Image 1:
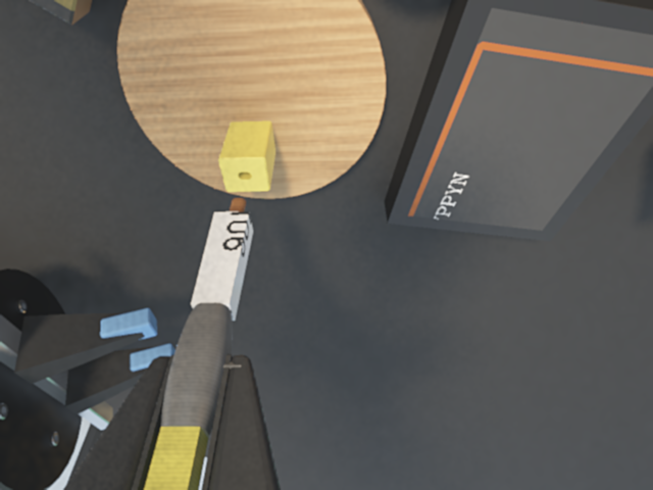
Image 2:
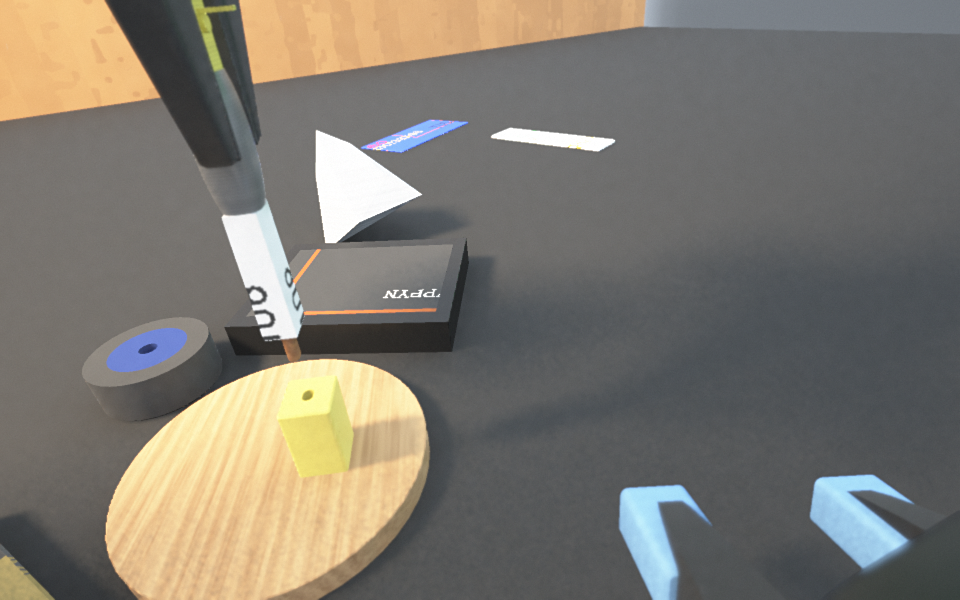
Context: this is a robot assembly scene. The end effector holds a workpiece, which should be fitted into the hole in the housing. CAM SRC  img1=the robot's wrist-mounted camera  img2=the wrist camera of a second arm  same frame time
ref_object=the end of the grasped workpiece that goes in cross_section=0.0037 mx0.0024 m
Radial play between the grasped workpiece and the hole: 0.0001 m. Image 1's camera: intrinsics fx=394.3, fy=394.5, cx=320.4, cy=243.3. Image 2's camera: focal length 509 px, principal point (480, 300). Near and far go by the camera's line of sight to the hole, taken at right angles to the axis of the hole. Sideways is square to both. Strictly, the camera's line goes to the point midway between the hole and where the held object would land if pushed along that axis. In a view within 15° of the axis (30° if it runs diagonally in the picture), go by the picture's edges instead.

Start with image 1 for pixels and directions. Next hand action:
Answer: It's lined up and straight, so slide it straight in.
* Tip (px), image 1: (239, 201)
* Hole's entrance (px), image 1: (244, 175)
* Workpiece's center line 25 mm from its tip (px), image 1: (221, 275)
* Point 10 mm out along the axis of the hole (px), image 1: (239, 198)
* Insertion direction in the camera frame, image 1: [0.01, -0.72, 0.69]
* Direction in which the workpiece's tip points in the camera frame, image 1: [0.01, -0.72, 0.69]
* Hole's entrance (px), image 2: (307, 395)
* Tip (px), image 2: (295, 356)
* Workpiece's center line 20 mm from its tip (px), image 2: (268, 277)
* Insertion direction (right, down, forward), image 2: [0.08, 0.85, 0.53]
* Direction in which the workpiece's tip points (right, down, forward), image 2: [0.08, 0.85, 0.53]
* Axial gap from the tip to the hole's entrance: 11.1 mm
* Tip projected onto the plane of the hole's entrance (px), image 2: (307, 395)
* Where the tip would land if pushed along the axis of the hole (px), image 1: (244, 175)
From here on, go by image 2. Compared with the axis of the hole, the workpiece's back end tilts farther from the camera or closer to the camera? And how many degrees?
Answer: 0.0 deg
